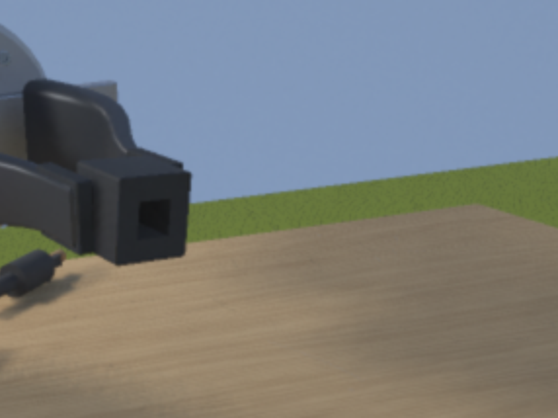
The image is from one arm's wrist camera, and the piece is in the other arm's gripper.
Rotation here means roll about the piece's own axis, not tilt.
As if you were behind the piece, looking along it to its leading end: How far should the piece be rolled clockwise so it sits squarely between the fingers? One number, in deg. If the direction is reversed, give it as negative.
4.6
